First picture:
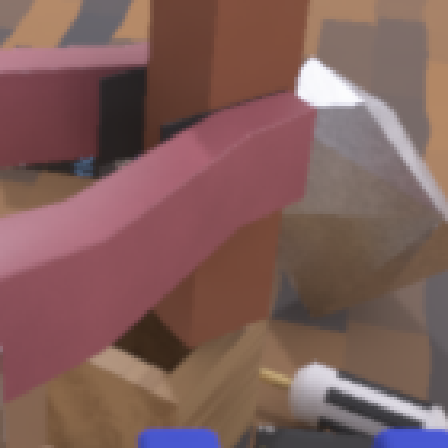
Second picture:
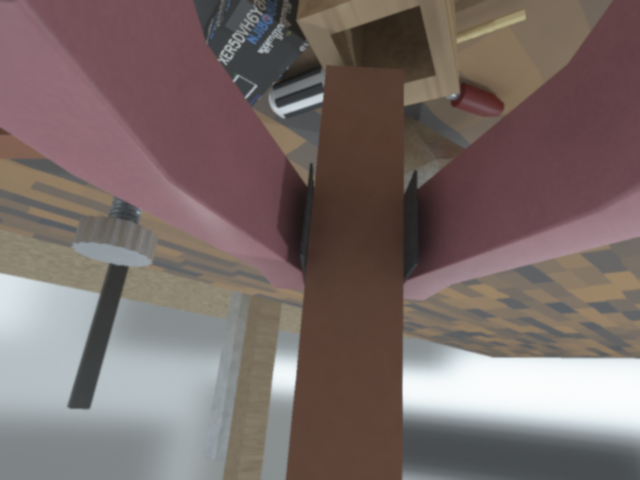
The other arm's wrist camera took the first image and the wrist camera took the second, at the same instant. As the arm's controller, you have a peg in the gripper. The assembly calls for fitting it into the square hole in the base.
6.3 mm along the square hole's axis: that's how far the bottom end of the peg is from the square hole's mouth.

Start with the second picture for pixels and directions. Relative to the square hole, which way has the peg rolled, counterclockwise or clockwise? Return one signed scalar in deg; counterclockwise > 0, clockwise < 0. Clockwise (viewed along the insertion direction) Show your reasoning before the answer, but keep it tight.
Across its tip, its midline runs from (327, 91) to (395, 95)
Matched to the square hole, that would run from (330, 101) to (395, 85)
So it's rolled about 25° clockwise
=> -25
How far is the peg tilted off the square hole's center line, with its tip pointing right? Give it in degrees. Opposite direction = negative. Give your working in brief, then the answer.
Tip at (361, 93)
50 mm back along its center line: (353, 235)
If it were straight, that would be at (353, 235)
The difference has a component of 0.5 px right
At about 3.59 px/mm, that's 0.5 / 3.59 = 0.1 mm
Its back end leans asin(0.1 / 50) = 0° that way
=> 0
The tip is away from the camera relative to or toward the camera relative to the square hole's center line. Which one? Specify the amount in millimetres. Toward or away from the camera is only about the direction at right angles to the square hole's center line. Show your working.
The second picture: tip at (361, 93), square hole at (385, 56)
The first picture: tip at (201, 308), square hole at (153, 325)
Let g be the gap along the axis, d the offset away from the second picture's camera, and s the offset to the right in the second picture
s ≈ -7.0 mm
In the second picture it looks 10.8 mm out along the axis: 0.69 g + 0.73 d + 0.03 s = 10.8
In the first picture it looks 11.6 mm across the axis (right is positive): 0.76 d - 0.64 s = 11.6
Solving: g = 6.0 mm, d = 9.4 mm
=> away, 9.4 mm
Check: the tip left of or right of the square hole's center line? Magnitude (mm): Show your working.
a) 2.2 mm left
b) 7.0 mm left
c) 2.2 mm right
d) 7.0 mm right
Tip at (361, 93), square hole at (385, 56)
Gap along the axis ≈ 6.3 mm
Pushed straight in, it lands at (362, 78)
Its miss has a component of 22.2 px left
Scale that way ≈ 3.15 px/mm
Offset = 22.2 / 3.15 = 7.0 mm
=> b
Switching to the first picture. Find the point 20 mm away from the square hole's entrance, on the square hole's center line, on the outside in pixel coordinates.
(157, 262)
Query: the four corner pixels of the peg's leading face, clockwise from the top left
(139, 297), (212, 271), (264, 319), (189, 348)
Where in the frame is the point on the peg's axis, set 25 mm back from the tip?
(208, 226)
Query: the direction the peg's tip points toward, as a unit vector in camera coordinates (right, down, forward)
[0.02, 0.82, 0.57]
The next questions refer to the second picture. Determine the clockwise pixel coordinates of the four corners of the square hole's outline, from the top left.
(329, 34), (419, 5), (436, 75), (359, 94)
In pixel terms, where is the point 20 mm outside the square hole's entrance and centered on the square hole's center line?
(383, 108)
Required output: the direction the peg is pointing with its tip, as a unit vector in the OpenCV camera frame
[0.08, -0.93, 0.36]
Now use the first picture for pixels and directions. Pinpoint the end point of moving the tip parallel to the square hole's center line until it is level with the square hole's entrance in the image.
(199, 327)
